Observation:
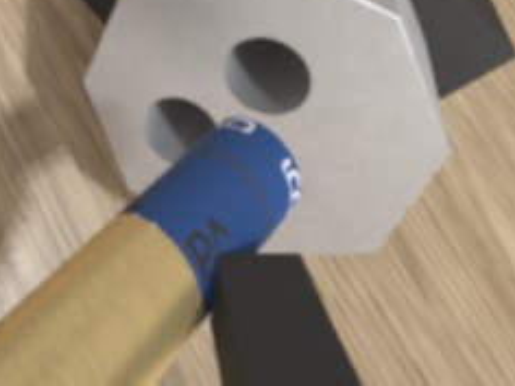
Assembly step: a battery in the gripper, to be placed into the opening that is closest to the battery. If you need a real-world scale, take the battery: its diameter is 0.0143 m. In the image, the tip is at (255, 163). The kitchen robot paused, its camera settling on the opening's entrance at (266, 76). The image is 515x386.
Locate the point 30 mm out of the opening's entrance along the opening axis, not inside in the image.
(240, 197)
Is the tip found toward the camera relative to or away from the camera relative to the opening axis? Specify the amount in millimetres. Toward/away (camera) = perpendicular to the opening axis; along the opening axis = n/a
away, 0.4 mm
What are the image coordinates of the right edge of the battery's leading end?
(301, 192)
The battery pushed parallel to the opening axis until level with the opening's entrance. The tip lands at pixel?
(271, 79)
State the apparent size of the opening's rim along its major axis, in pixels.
91 px
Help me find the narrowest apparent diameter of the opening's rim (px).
74 px
